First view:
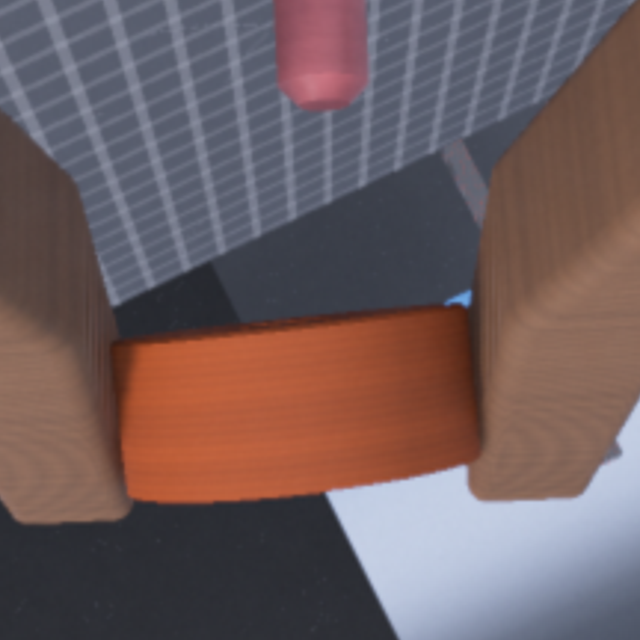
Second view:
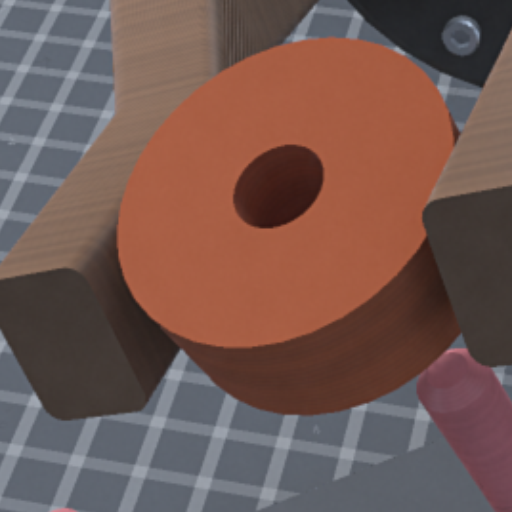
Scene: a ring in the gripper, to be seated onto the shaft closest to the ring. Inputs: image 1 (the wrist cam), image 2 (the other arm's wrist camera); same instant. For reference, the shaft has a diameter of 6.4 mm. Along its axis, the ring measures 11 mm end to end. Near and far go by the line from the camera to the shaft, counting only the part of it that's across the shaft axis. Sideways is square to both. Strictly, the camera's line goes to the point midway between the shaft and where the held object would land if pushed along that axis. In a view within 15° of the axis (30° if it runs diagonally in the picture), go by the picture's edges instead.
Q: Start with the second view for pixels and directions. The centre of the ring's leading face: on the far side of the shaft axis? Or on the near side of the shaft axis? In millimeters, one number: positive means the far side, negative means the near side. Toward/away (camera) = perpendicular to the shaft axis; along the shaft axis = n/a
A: 1.7
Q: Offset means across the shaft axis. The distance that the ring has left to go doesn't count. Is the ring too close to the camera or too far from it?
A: Too far
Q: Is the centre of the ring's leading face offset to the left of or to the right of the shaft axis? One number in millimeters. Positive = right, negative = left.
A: -2.8
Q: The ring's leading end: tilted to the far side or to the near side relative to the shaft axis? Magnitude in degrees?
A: 8 degrees to the far side
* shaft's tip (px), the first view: (324, 105)
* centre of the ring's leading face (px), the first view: (287, 321)
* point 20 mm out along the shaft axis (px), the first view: (337, 394)
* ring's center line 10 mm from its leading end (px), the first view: (303, 463)
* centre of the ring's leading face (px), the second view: (335, 266)
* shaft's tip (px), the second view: (446, 370)
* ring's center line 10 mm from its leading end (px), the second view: (281, 191)
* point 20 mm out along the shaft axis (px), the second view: (346, 212)
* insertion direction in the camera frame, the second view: [0.43, 0.51, 0.74]
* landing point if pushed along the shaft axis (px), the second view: (409, 376)
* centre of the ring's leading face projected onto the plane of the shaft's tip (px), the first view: (277, 107)
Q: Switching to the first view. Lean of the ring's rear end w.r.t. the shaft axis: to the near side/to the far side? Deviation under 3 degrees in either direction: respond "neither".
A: far side
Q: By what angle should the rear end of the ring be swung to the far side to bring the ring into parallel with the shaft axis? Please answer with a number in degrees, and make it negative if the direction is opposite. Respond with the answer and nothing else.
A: -7
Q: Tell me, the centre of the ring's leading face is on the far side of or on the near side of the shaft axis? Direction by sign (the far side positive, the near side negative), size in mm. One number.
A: 0.1
